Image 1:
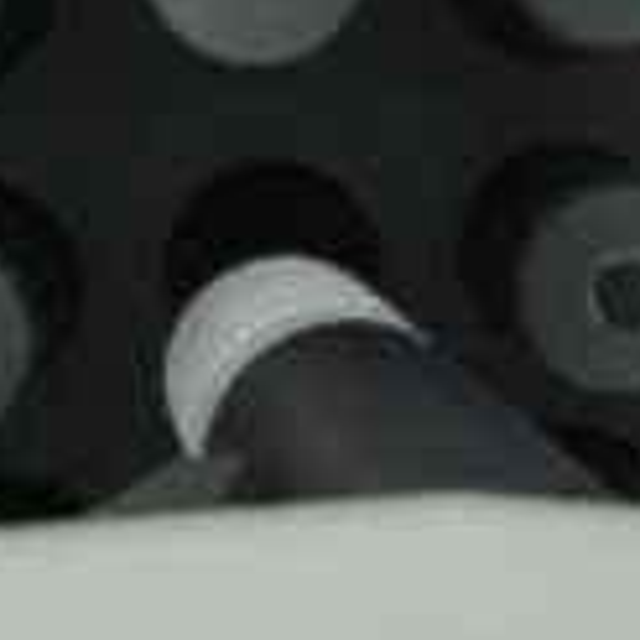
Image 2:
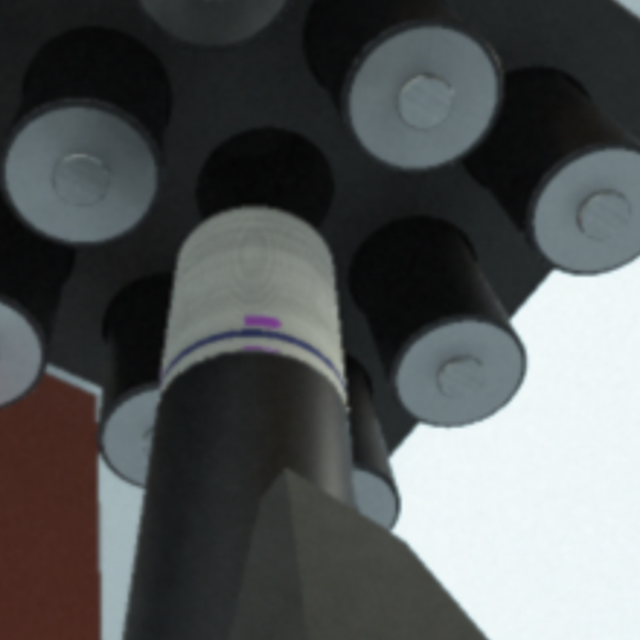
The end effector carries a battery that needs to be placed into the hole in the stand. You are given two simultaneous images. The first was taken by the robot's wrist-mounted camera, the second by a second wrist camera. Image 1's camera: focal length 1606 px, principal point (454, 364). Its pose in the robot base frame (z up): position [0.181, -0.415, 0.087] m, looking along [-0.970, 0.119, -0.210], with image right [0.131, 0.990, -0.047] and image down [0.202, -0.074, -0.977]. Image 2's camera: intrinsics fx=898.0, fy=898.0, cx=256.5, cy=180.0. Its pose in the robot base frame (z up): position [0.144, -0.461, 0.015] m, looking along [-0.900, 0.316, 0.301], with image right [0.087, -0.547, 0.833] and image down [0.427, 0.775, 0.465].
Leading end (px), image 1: (283, 373)
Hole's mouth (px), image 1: (273, 268)
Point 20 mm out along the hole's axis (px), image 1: (277, 298)
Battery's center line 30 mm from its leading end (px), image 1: (352, 467)
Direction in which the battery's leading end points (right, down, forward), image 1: [-0.26, -0.22, 0.94]
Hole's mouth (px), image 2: (265, 191)
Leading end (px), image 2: (255, 271)
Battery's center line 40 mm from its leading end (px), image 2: (249, 518)
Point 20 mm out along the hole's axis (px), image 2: (278, 251)
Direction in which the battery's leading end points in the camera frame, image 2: [0.01, -0.51, 0.86]
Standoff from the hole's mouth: 30 mm
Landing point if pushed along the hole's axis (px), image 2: (239, 177)
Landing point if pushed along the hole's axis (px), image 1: (275, 315)
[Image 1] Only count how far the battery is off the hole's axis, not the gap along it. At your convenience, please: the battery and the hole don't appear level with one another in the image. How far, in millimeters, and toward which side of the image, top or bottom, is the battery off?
Toward the bottom, 5 mm
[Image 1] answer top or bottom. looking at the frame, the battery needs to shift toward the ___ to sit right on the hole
top
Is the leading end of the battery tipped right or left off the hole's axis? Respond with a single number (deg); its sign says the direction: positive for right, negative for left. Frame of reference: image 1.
-8
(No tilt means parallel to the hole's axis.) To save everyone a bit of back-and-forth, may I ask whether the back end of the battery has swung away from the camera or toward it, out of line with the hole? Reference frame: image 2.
Away
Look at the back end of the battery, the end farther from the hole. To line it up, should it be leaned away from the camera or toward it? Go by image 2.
Toward it
